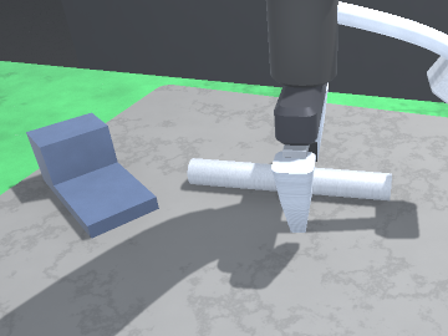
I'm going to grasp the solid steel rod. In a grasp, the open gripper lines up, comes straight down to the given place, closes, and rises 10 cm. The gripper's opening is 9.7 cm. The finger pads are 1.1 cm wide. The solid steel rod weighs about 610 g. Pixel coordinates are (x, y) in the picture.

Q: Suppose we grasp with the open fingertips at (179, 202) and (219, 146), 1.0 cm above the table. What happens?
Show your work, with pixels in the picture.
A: Way in: clear.
The fingers overlap it by 1.4 cm from their tips.
Width at the pads: 2.3 cm
Once gripped, the pads press on it head-on.
Weight: about 610 g
Center of mass: (288, 178), 8.3 cm horizontally from the middle of where it's gripped
That's more twist than the pads can resist.
Answer: It swings in the fingers, since they grip too far from its center of mass.
